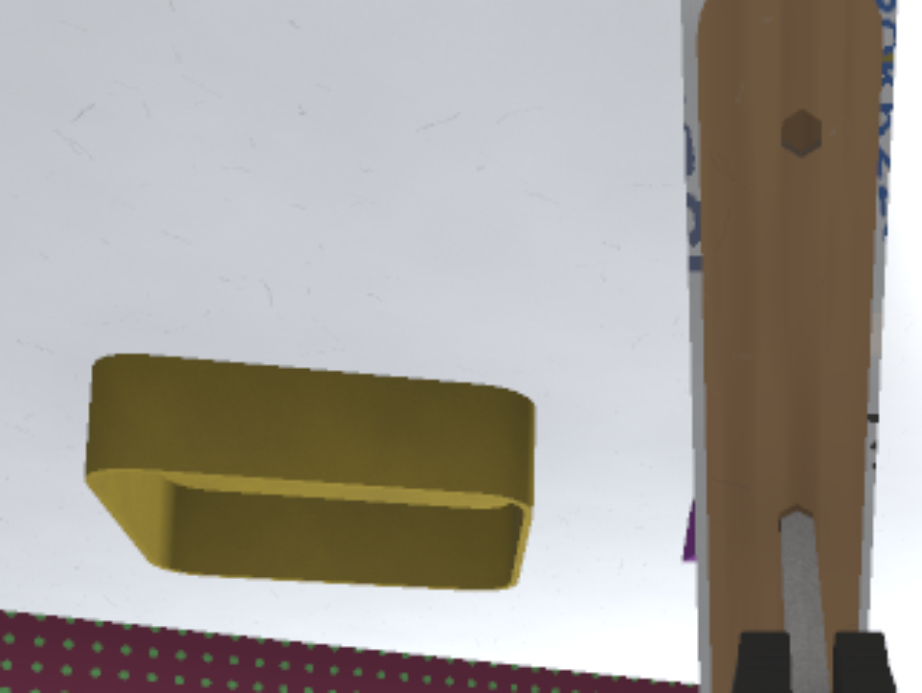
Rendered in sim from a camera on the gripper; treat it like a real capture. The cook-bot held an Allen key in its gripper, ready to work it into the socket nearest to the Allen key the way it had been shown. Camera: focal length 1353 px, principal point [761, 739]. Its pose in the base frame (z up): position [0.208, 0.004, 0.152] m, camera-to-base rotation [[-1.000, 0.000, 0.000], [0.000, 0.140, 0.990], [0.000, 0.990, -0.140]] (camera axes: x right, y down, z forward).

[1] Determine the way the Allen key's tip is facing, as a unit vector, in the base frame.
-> [0.00, 0.77, -0.63]

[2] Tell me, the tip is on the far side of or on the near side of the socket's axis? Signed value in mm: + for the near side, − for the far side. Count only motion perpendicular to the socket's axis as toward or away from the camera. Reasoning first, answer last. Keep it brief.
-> Tip at [796, 527], socket at [796, 522]
Gap along the axis ≈ 1.8 mm
Pushed straight in, it lands at [796, 522]
Its miss has a component of 0.0 px to the near side
Scale that way ≈ 6.46 px/mm
Offset = 0.0 / 6.46 = 0.0 mm
=> 0.0

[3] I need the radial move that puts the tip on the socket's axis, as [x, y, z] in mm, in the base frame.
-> [0.1, 0.0, 0.0]

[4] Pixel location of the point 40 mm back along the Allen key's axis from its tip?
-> [805, 657]

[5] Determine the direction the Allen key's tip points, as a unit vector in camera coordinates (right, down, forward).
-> [0.00, -0.52, 0.85]

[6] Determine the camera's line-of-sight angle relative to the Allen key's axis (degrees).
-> 22°

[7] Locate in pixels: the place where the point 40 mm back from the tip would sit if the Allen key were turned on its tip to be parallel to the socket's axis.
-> [804, 657]
